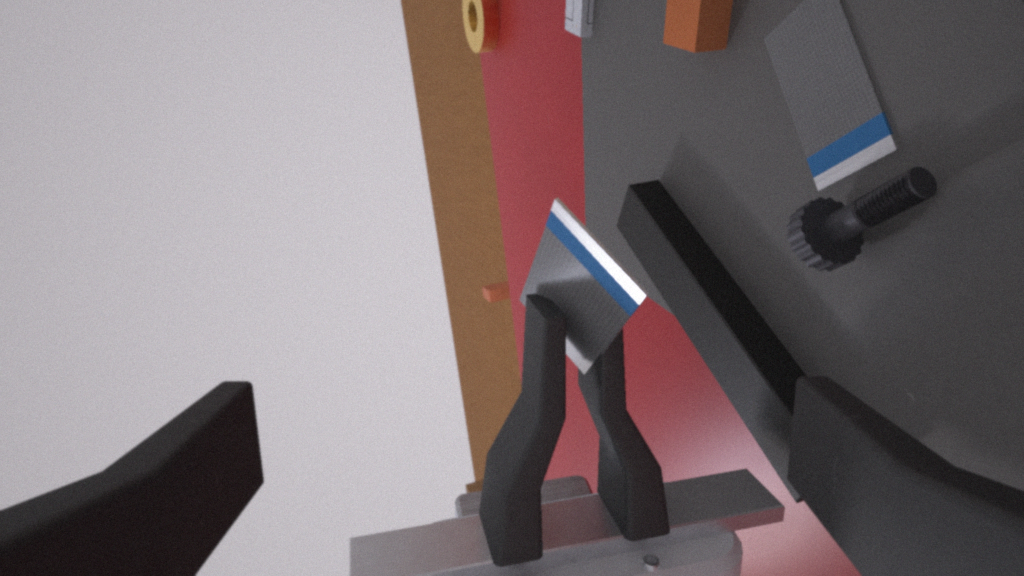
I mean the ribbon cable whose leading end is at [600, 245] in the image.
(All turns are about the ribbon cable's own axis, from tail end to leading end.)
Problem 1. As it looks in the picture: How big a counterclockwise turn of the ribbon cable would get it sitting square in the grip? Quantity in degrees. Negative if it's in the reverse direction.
-29
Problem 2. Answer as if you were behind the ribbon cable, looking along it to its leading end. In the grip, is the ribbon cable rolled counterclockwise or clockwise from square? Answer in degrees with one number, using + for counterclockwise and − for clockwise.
-29
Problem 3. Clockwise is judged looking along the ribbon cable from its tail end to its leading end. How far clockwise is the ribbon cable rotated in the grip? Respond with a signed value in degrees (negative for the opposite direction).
29
